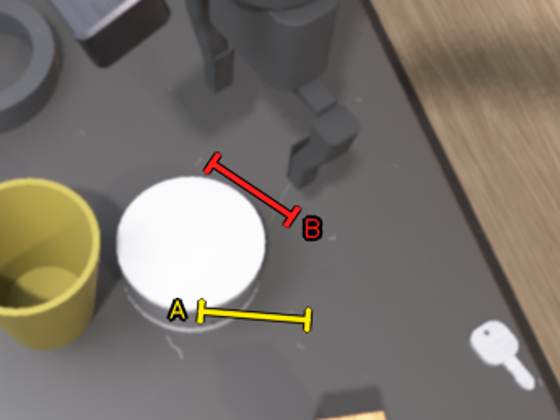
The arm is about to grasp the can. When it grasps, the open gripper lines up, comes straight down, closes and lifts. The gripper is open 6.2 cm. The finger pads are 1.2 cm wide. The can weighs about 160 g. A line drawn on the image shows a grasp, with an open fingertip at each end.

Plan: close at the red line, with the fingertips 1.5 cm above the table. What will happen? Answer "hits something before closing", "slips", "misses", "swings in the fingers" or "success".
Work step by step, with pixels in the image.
Open fingertips: [212, 163] and [292, 216]
Way in: clear.
Between the pads: nothing. They close 1.1 cm to the side of it.
Answer: misses
